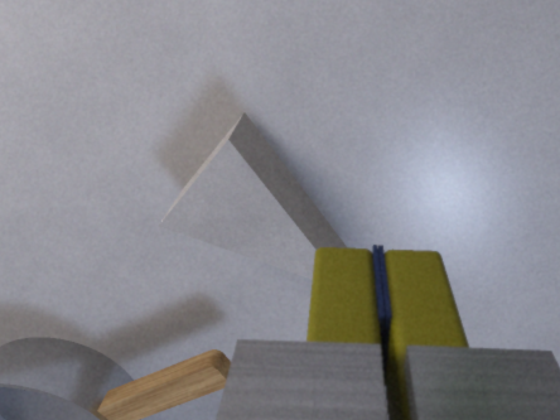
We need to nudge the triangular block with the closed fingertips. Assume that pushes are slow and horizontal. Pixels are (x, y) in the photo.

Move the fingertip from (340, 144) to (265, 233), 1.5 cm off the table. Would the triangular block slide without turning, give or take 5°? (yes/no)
no
